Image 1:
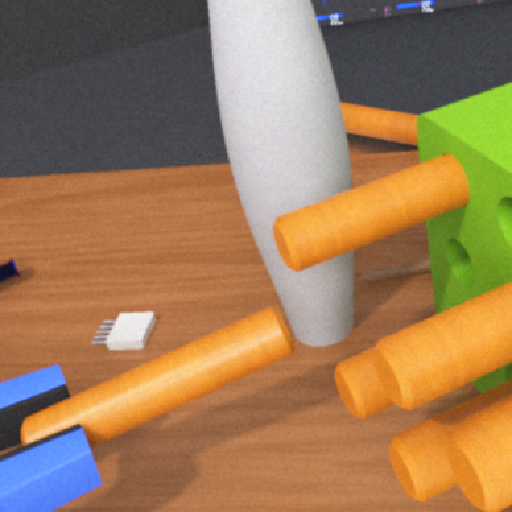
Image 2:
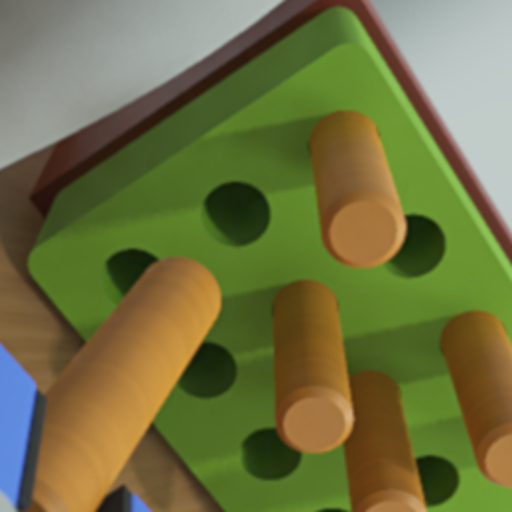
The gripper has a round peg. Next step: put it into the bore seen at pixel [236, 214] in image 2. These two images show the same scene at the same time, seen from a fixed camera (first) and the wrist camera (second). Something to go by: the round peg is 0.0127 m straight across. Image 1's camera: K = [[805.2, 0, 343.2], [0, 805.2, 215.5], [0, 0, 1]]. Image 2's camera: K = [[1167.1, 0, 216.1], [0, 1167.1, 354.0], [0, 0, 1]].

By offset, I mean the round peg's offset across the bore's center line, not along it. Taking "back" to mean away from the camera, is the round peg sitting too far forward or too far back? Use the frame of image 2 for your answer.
too far forward

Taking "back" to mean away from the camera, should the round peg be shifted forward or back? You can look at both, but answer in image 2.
back

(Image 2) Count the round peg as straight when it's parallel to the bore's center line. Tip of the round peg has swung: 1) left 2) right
2

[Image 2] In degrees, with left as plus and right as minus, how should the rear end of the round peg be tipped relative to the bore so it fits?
-13°

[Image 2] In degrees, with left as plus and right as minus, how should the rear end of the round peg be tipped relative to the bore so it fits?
-13°

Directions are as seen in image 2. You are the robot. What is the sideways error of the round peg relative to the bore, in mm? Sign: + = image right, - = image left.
-7.7 mm
